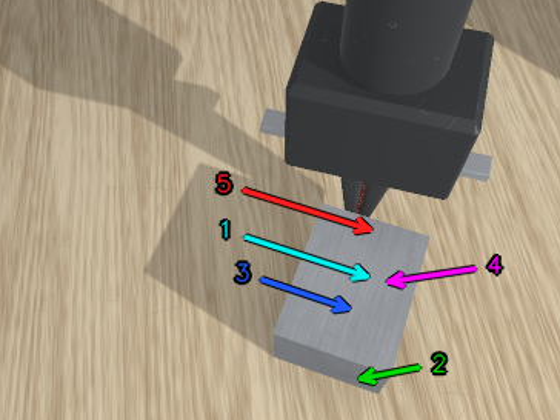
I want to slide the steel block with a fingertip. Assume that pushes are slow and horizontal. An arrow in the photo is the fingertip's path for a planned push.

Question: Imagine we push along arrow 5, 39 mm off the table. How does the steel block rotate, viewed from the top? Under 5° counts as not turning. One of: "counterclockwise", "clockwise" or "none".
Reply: clockwise
